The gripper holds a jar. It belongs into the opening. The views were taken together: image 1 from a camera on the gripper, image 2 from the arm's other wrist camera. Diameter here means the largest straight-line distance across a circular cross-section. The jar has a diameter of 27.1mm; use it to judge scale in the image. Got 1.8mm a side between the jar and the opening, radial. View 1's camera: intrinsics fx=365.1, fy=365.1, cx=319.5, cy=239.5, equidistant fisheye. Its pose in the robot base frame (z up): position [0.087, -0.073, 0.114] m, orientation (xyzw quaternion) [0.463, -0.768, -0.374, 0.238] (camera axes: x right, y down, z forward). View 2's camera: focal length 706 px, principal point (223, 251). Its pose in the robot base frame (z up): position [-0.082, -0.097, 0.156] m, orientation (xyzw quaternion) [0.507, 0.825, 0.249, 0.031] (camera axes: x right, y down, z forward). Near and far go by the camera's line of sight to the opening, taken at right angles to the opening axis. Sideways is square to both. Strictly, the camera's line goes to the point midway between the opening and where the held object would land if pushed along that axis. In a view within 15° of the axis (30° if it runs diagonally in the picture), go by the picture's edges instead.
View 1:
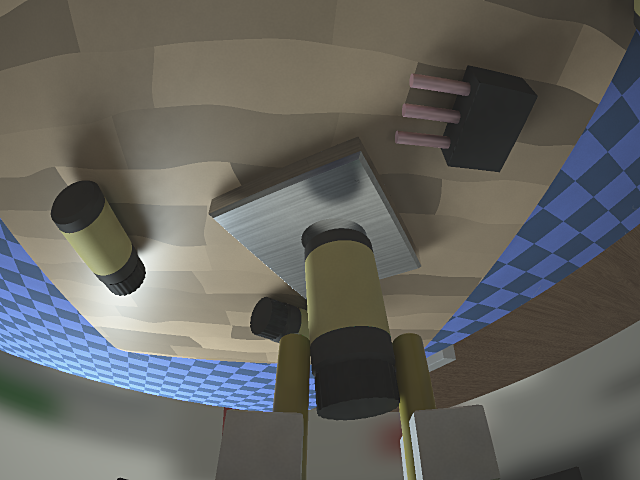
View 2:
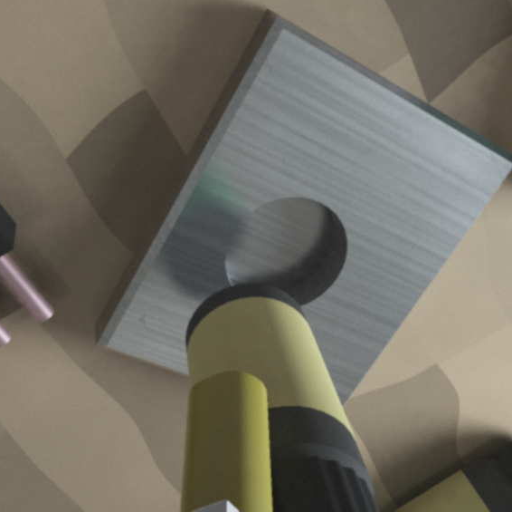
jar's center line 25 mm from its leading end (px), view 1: (345, 300)
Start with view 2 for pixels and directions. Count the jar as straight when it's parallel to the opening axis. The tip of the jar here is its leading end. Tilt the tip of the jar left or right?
Left
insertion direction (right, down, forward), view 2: [-0.20, -0.44, 0.87]
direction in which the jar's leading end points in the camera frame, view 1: [-0.07, -0.75, 0.66]
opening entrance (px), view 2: (287, 255)
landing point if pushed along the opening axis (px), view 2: (229, 294)
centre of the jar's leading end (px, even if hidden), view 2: (245, 332)
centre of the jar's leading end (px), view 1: (337, 247)
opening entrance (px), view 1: (334, 239)
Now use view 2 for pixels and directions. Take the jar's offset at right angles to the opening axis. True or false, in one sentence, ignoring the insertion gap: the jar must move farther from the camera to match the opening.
False, it must not move farther from the camera.
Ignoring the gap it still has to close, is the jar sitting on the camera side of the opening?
No
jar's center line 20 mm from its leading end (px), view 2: (259, 387)
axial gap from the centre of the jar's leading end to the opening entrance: 17.0 mm
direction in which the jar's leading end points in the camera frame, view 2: [-0.11, -0.44, 0.89]
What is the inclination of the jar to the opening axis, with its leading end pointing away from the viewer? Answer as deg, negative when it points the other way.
+2
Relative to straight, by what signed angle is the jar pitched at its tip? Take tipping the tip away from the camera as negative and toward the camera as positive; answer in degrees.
-2°
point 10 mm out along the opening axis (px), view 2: (299, 275)
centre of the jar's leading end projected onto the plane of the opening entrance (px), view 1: (335, 215)
